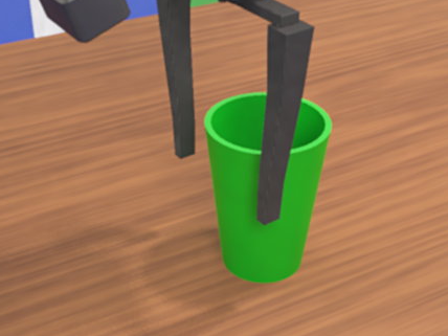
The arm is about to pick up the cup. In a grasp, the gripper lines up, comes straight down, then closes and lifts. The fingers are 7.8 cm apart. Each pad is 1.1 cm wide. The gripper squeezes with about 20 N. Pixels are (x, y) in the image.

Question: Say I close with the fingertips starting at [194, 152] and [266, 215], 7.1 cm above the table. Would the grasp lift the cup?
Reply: No.
